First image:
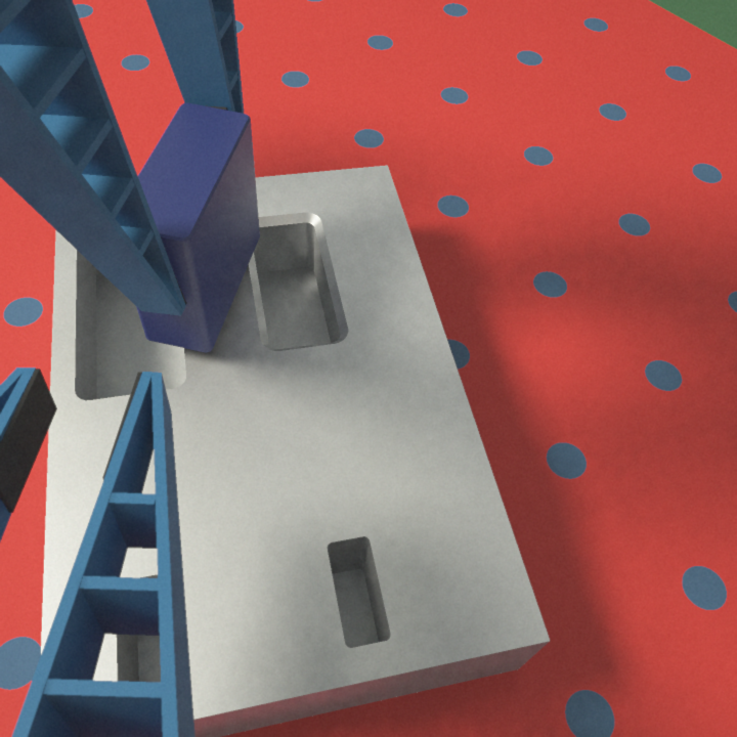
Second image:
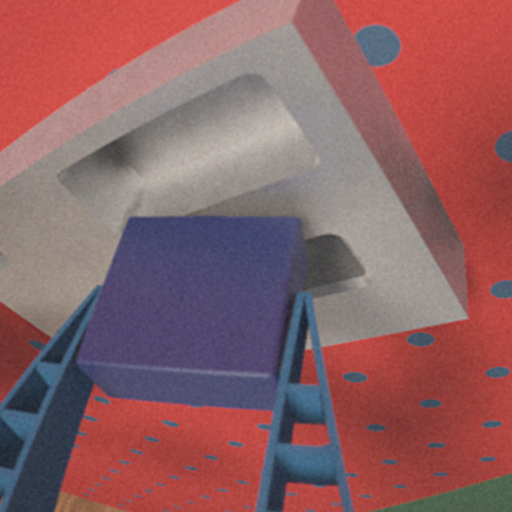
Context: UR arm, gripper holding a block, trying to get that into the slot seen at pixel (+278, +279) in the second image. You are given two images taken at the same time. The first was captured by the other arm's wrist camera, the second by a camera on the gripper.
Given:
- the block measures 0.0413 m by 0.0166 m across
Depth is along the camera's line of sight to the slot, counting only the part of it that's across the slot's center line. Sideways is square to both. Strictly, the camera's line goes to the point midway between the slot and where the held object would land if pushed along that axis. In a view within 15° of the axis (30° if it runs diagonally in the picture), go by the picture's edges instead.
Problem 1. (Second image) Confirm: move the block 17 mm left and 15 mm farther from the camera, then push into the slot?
No. That move goes the wrong way. Twist the block 24° counterclockwise, as seen from its back end. Shift the block 17 mm right and 15 mm farther from the camera. Then guide it straight in.
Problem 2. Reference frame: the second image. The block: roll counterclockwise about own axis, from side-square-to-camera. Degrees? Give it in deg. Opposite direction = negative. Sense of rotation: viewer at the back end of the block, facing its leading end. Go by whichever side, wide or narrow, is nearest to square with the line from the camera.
23
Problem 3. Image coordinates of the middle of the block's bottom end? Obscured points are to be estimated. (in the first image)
(206, 284)
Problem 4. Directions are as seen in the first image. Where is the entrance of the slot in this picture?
(293, 276)
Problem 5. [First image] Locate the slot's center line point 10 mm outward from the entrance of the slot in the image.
(292, 250)
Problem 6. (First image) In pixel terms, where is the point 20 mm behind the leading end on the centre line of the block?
(196, 226)
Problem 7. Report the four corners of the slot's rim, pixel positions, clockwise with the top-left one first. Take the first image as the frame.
(249, 223), (313, 216), (342, 336), (270, 345)
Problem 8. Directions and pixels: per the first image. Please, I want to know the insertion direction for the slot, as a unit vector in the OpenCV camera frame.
[-0.06, 0.56, 0.82]
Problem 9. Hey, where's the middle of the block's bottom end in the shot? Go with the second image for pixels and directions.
(217, 239)
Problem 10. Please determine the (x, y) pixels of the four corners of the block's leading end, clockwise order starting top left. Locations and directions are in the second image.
(129, 216), (299, 216), (307, 261), (150, 258)
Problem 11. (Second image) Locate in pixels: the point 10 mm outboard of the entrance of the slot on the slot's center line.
(272, 311)
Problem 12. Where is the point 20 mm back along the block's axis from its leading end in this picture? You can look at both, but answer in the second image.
(198, 312)
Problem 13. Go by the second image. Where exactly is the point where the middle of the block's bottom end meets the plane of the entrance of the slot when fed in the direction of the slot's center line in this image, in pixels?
(220, 228)
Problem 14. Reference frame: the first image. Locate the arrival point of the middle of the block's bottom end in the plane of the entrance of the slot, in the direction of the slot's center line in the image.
(208, 292)
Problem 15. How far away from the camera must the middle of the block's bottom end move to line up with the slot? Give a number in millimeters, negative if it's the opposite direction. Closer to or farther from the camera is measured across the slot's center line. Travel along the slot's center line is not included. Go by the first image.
3
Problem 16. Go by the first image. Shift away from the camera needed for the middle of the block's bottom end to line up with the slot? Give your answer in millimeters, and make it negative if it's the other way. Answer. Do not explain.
3
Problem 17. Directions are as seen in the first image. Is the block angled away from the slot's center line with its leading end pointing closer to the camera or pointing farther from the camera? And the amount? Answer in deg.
0°
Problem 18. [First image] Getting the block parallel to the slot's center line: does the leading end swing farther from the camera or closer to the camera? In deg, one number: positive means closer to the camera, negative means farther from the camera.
0
